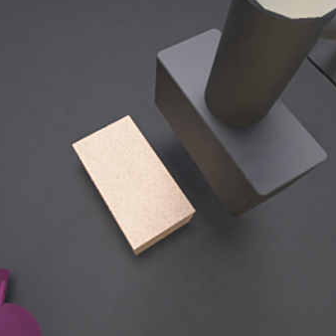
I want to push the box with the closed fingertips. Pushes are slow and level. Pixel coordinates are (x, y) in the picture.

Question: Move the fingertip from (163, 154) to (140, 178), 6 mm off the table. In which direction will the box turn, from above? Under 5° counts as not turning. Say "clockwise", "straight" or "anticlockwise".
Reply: straight
